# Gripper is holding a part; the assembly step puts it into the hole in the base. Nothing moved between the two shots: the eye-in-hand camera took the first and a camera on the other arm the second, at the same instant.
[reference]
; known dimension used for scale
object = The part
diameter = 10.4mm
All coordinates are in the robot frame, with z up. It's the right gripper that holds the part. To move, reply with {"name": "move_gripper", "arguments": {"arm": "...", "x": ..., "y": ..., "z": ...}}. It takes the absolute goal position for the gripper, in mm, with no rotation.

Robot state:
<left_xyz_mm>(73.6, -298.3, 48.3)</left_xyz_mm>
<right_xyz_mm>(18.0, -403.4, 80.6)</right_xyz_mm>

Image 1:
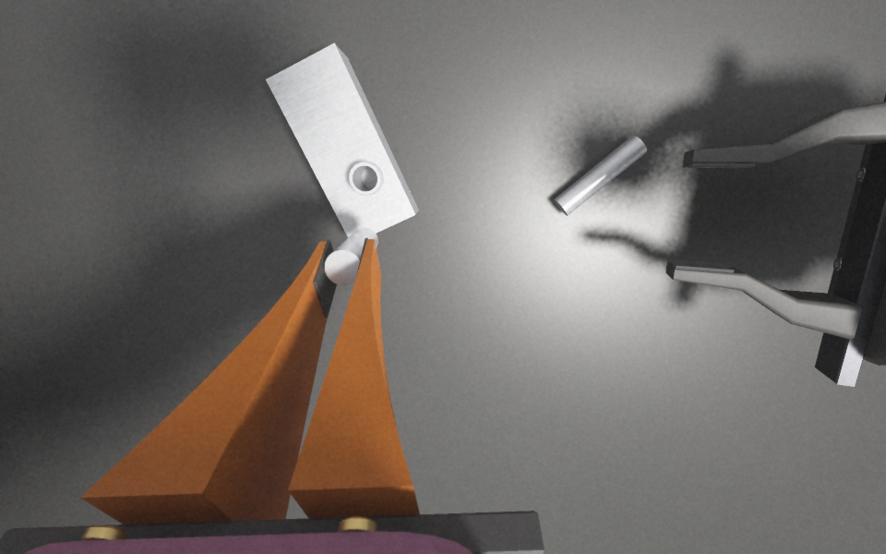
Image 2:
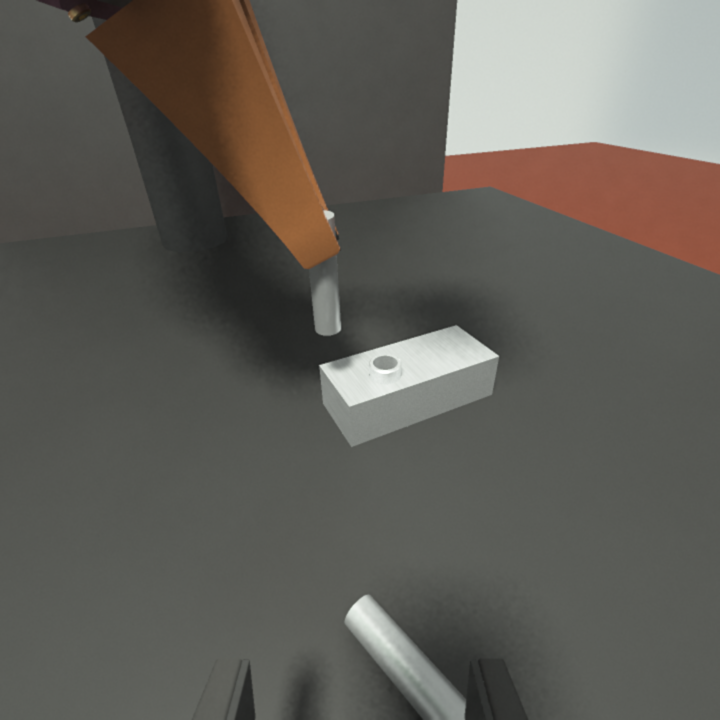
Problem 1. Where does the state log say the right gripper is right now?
(18.0, -403.4, 80.6)
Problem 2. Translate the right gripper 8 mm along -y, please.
{"name": "move_gripper", "arguments": {"arm": "right", "x": 18.0, "y": -411.4, "z": 80.6}}
